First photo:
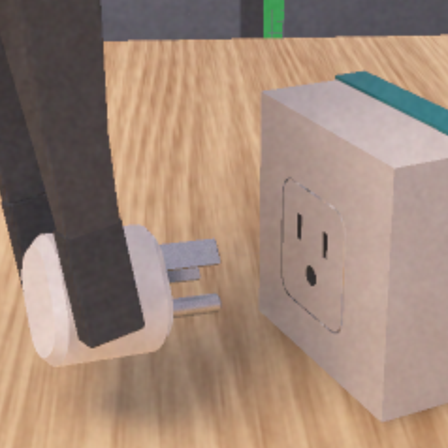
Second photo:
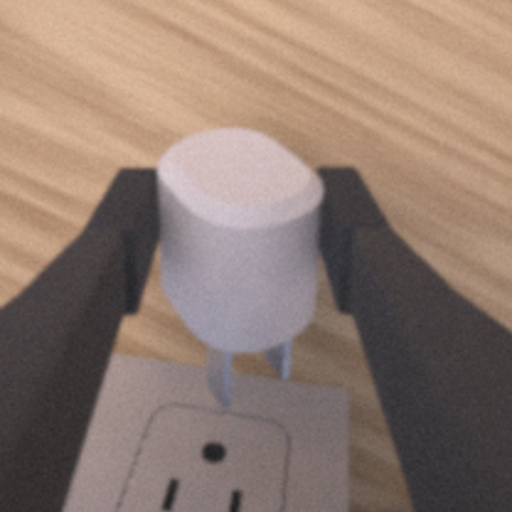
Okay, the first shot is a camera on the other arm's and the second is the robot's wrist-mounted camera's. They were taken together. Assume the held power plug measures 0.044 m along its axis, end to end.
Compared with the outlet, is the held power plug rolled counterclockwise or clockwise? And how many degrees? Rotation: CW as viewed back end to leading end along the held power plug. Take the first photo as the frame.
counterclockwise, 40 deg
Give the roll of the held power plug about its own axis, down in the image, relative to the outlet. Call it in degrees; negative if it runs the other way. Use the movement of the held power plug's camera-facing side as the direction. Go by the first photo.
-40
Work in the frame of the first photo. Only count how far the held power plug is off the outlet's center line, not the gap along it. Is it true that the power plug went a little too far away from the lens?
Yes
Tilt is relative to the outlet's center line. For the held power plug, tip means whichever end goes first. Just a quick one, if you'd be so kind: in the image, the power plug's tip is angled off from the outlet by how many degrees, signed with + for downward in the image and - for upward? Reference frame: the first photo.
+5°
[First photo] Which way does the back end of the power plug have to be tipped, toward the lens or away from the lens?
Away from the lens
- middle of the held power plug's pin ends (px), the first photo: (212,279)
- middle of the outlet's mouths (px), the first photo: (311,254)
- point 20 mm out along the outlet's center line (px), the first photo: (240,270)
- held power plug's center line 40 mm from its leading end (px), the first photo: (56,299)
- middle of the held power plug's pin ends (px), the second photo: (234,363)
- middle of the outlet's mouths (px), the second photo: (208,477)
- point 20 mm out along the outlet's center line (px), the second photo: (211,395)
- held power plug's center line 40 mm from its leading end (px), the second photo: (238,185)
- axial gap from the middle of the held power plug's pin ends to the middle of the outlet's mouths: 25.8 mm
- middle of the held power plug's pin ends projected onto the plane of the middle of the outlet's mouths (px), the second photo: (228,468)
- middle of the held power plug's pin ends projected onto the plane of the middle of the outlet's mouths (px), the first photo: (304,259)
